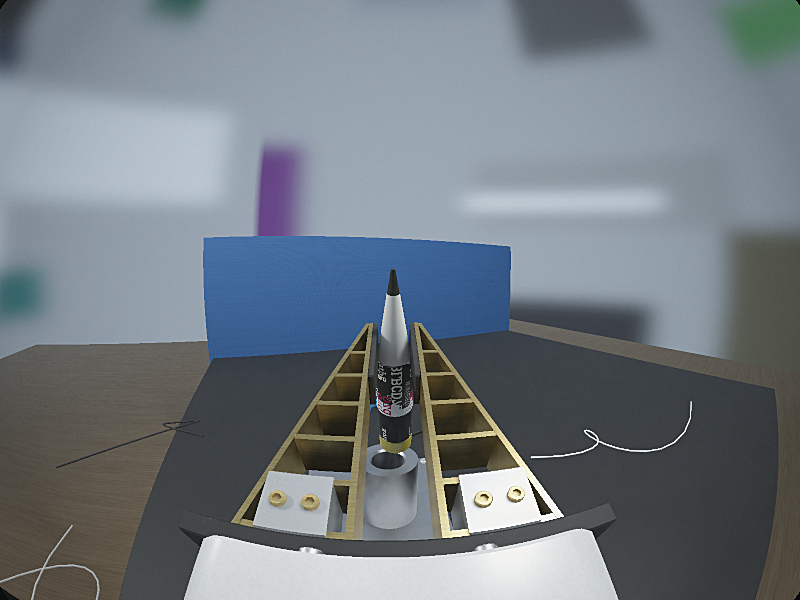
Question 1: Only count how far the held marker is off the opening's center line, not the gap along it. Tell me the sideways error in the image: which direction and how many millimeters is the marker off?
Right, 4.7 mm
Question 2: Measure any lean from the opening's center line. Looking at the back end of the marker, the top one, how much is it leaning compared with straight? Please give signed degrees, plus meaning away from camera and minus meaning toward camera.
-19.2°
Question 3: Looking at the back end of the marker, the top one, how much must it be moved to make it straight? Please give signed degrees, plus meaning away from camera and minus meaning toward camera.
+19.2°
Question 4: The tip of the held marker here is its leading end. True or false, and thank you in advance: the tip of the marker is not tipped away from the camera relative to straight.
False
